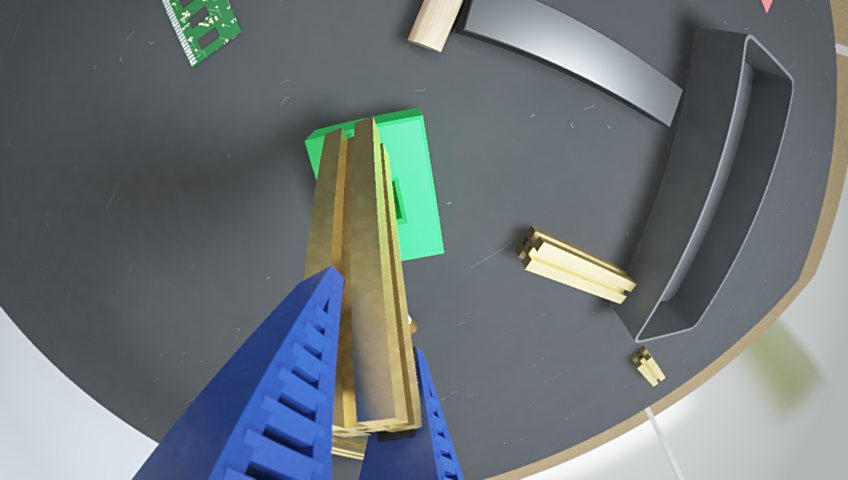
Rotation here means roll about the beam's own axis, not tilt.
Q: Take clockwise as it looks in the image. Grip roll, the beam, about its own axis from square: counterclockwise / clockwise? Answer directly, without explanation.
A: clockwise
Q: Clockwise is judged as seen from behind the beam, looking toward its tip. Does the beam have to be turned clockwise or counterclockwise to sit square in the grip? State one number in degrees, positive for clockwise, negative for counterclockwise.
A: -17
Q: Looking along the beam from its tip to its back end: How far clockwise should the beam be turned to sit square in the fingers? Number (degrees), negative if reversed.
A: 17
